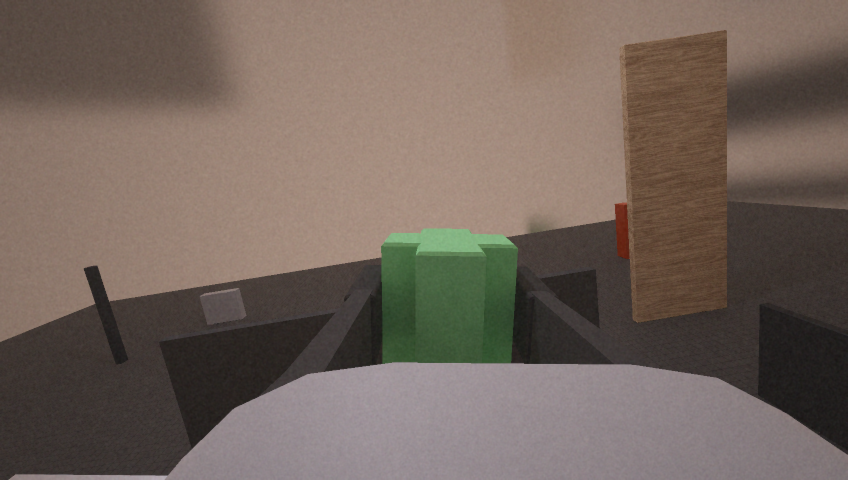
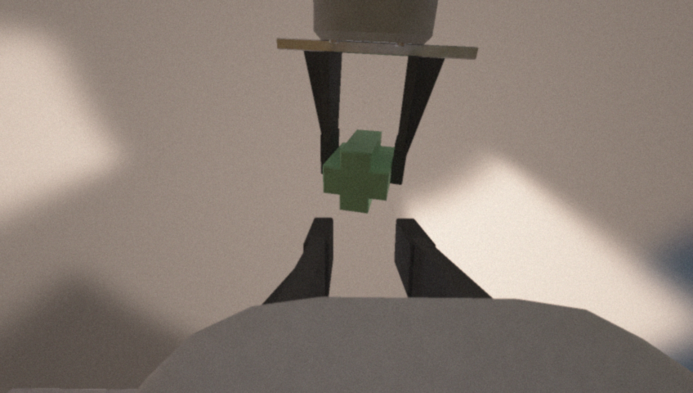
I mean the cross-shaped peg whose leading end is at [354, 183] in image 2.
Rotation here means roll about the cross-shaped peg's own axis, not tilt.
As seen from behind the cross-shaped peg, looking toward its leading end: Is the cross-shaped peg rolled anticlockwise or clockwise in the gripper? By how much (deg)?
1° clockwise
